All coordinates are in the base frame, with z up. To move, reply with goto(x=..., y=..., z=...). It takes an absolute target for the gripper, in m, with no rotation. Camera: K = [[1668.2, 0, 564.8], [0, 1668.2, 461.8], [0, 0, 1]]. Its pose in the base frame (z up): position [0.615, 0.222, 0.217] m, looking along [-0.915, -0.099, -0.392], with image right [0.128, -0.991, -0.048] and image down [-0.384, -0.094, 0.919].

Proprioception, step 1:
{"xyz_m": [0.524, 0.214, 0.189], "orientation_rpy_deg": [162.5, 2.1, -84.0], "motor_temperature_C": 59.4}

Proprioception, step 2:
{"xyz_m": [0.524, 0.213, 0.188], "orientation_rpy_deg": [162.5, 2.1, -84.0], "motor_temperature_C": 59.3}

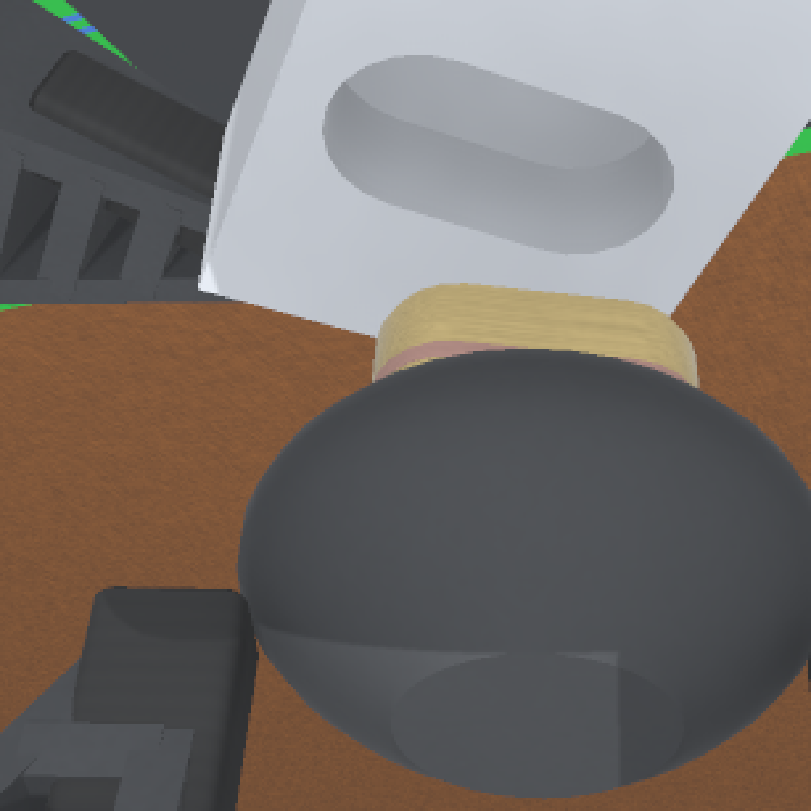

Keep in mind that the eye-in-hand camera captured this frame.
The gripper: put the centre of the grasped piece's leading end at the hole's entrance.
goto(x=0.528, y=0.217, z=0.176)
